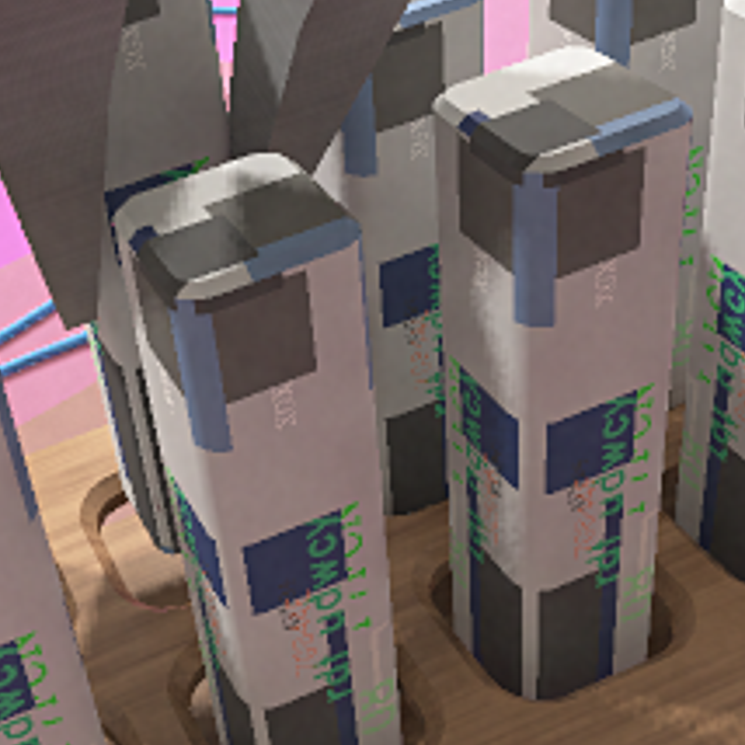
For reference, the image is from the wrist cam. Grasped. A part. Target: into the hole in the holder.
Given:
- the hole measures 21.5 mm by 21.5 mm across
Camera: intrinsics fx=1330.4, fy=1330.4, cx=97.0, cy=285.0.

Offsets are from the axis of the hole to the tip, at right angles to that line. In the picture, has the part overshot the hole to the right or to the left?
It has overshot to the right.
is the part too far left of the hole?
no
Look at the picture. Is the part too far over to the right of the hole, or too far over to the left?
right
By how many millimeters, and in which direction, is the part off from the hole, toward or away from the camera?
1.6 mm away from the camera
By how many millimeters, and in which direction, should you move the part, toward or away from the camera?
1.6 mm toward the camera
